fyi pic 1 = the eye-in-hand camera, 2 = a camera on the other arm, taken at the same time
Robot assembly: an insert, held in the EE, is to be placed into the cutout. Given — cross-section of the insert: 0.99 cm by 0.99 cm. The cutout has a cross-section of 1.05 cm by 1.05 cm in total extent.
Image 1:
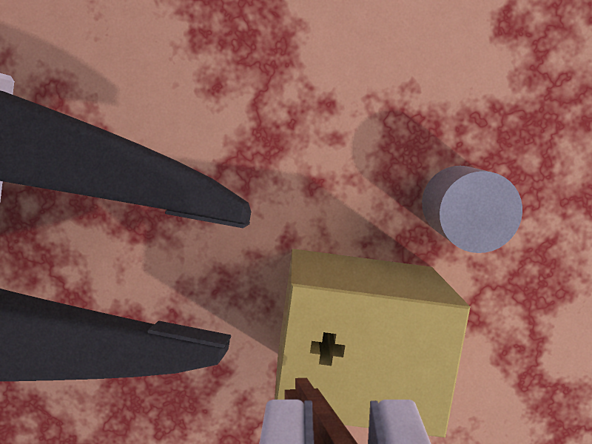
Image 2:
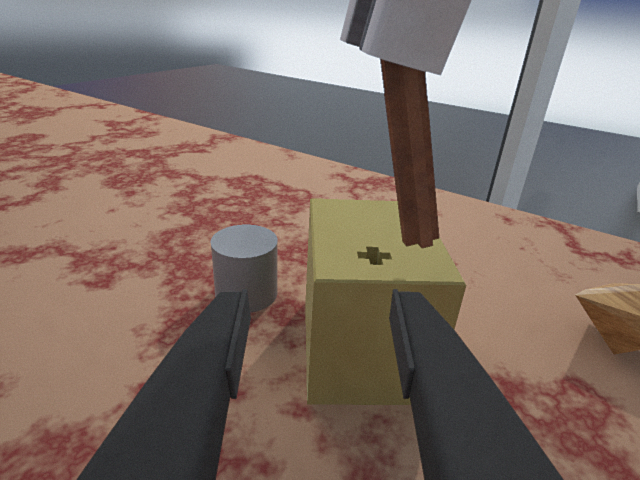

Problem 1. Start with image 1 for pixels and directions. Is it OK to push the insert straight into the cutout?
No. Swing the insert's rear end 8 degrees left and 12 degrees to the far side, pivoting on its tip. Twist it 8 degrees clockwise, as seen from its rear end. Move the insert 9.0 mm right and 9.7 mm to the near side. Then push it straight in.
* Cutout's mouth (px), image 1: [327, 349]
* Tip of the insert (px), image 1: [301, 394]
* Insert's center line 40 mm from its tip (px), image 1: [324, 435]
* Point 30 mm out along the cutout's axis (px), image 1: [333, 393]
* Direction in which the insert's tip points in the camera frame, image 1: [-0.12, 0.06, 0.99]
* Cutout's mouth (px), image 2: [374, 255]
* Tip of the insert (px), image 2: [420, 240]
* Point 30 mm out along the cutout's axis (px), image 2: [386, 163]
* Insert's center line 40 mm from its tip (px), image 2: [406, 97]
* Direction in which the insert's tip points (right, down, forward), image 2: [0.19, 0.89, 0.42]
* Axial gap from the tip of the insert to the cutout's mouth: 9.6 mm
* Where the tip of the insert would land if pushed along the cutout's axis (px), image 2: [415, 268]
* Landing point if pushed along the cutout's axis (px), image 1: [300, 380]
